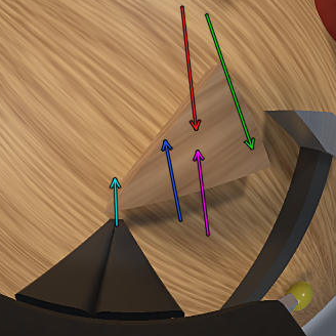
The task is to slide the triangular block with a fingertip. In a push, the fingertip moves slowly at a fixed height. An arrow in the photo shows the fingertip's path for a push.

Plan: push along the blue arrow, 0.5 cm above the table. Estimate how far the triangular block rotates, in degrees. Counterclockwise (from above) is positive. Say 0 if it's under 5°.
-39
